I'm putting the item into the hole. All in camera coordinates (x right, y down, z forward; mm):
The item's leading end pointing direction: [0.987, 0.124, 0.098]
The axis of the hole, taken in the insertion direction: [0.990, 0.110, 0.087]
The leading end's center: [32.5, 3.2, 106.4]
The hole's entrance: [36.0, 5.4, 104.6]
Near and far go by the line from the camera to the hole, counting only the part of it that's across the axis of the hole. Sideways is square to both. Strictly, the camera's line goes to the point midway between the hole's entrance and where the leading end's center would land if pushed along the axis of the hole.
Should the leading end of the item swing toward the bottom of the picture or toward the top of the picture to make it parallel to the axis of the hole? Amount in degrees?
1° up

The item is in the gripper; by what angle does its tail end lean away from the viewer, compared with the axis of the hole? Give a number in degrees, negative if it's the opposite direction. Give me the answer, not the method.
-1

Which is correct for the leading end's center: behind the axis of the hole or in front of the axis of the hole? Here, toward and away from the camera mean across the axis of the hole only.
Behind

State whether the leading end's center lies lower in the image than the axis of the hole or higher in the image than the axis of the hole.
Higher
